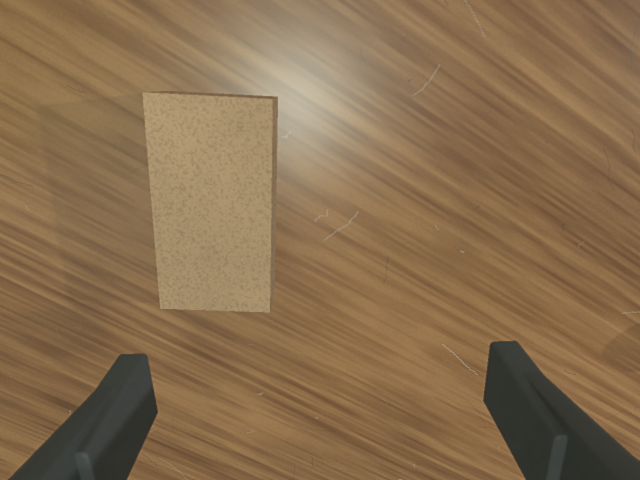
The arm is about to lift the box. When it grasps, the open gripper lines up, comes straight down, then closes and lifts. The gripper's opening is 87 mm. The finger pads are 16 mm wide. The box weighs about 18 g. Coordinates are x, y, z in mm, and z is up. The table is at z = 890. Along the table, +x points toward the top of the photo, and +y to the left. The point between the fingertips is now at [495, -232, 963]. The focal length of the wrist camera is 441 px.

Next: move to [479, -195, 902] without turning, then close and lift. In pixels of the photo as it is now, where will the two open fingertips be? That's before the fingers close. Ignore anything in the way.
[116, 321] and [333, 314]

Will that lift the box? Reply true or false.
false

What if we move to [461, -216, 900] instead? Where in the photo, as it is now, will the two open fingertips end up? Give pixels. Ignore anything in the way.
[175, 356] and [381, 348]

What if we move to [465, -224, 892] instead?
[199, 337] and [398, 330]

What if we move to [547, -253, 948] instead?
[229, 178] and [570, 167]

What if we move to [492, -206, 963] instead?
[56, 395] and [387, 384]
